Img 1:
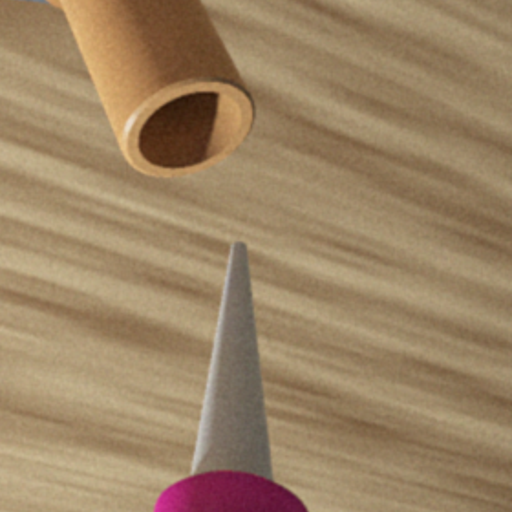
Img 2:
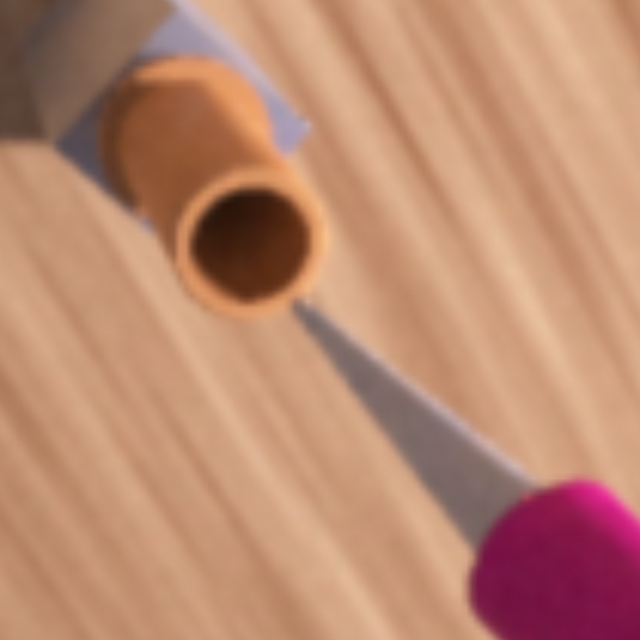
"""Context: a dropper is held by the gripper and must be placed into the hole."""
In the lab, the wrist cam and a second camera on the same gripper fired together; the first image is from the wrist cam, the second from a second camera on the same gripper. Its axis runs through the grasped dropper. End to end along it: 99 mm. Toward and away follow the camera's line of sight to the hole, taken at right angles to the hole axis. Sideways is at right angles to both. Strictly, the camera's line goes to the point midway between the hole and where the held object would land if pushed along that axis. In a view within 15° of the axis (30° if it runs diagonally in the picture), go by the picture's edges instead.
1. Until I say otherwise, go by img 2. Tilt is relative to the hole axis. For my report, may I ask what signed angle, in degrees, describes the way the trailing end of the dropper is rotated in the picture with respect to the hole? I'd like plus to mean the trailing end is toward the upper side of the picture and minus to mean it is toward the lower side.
-11°
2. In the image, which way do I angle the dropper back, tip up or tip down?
Tip down
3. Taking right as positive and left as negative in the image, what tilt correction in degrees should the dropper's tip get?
16°
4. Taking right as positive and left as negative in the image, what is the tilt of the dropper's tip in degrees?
-16°
